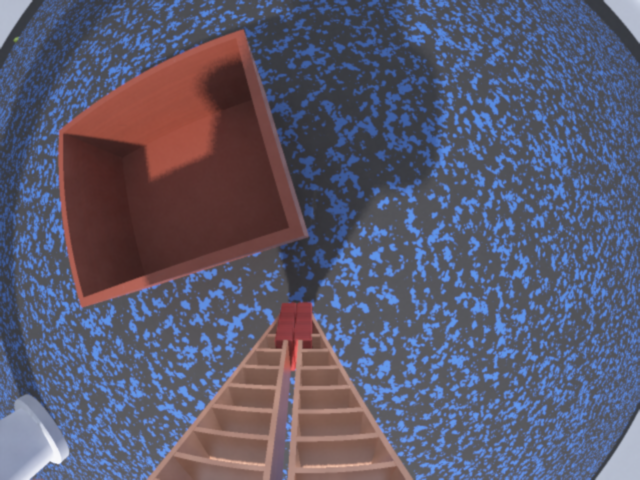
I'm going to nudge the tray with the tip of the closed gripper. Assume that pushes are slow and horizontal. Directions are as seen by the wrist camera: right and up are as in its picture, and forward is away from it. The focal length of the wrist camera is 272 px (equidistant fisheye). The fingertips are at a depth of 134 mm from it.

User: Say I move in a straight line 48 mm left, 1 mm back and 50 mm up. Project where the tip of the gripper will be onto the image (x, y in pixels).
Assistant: (206, 220)

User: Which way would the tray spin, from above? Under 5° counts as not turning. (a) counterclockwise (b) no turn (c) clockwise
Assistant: b

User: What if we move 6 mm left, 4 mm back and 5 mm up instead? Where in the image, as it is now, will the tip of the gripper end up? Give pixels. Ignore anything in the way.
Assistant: (283, 309)
